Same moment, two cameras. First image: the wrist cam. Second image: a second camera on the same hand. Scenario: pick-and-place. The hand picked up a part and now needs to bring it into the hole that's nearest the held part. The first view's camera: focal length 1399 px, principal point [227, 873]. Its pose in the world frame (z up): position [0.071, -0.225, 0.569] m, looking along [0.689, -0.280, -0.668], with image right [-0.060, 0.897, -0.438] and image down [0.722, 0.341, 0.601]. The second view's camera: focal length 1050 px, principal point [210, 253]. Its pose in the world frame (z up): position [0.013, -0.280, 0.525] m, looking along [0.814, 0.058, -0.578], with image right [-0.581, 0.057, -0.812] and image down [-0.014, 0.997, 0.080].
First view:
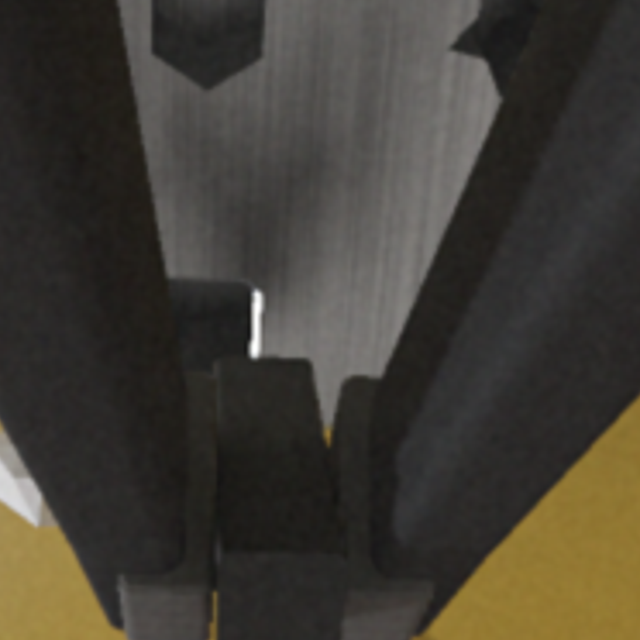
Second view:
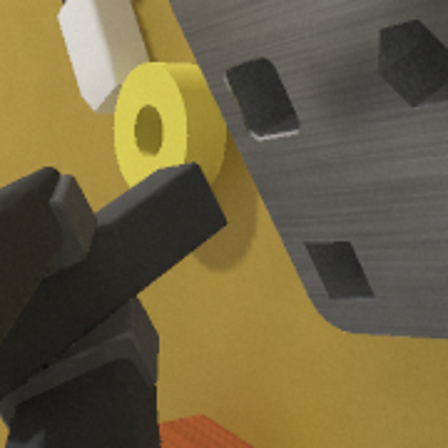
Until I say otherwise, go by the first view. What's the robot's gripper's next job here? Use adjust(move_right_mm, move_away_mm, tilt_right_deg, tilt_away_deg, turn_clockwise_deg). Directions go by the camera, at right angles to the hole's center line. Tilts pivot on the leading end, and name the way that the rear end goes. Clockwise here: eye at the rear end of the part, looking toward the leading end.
adjust(-6.2, -0.3, -1, 3, 0)
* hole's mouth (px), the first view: [202, 334]
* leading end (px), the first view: [261, 406]
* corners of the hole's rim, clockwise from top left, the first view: [151, 280], [256, 283], [252, 385], [151, 382]
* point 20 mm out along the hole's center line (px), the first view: [201, 410]
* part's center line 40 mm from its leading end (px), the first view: [278, 588]
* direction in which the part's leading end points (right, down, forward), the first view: [-0.01, -0.63, 0.77]
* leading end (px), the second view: [191, 197]
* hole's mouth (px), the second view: [260, 100]
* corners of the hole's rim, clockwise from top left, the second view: [220, 70], [268, 57], [301, 130], [252, 139]
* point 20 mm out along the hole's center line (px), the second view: [164, 163]
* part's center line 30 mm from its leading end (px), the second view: [33, 313]
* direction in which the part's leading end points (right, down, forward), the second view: [0.65, -0.52, 0.55]
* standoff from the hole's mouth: 19 mm
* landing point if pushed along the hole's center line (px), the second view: [277, 137]
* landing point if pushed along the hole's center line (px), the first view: [257, 335]
